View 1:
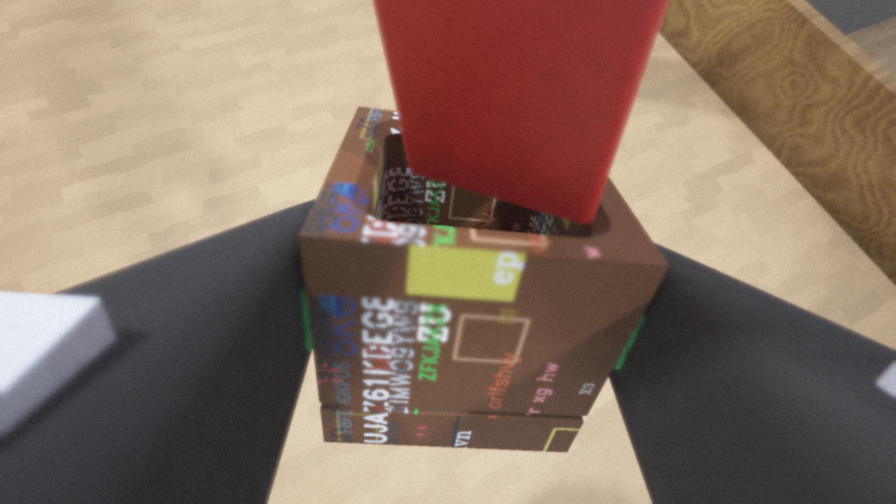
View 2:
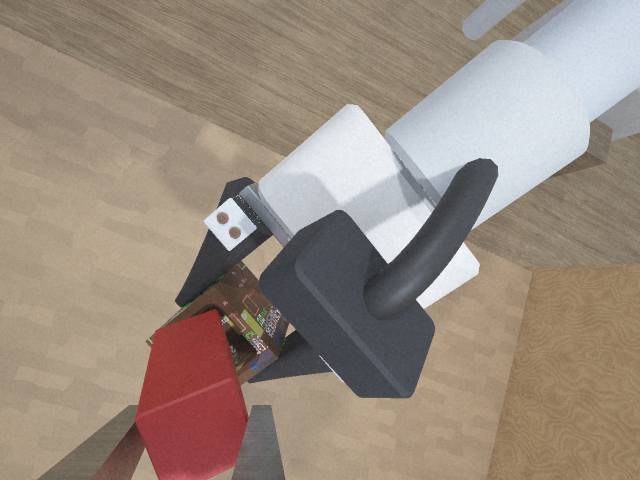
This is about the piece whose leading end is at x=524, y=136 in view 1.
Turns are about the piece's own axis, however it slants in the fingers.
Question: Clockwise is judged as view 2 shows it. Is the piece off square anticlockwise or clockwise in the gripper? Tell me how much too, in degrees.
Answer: anticlockwise, 15 degrees
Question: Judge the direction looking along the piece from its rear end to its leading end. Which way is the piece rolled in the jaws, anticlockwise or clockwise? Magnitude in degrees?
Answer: anticlockwise, 15 degrees
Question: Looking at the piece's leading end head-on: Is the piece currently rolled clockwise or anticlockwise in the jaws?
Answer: clockwise
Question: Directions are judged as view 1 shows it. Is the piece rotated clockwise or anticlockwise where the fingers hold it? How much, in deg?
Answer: anticlockwise, 15 degrees
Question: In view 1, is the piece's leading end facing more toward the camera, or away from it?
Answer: away
